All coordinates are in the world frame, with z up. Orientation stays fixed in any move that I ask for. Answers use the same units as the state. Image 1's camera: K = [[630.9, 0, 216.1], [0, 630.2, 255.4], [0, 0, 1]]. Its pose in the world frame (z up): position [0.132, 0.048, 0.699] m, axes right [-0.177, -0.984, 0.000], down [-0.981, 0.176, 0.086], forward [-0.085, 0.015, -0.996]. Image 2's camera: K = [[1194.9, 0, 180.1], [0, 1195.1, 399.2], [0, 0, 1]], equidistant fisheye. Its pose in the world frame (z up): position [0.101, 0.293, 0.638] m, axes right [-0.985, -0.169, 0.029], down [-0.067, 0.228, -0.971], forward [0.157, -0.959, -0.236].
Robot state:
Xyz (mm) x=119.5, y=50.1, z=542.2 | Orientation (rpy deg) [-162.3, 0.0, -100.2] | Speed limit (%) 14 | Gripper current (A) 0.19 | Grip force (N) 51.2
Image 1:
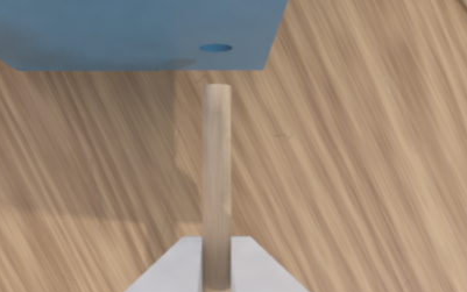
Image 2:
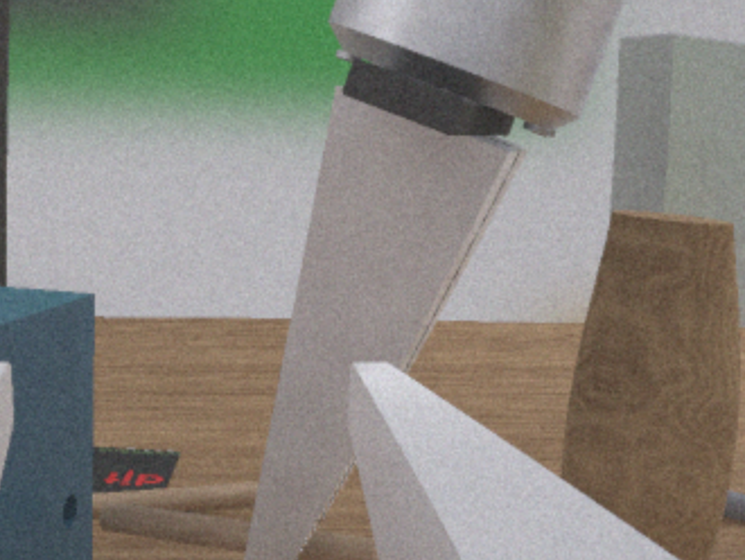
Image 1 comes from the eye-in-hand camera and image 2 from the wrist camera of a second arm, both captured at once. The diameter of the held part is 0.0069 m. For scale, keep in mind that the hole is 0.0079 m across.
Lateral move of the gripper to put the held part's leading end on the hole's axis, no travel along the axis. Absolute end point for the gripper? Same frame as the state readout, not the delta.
x=119.5, y=50.3, z=542.1
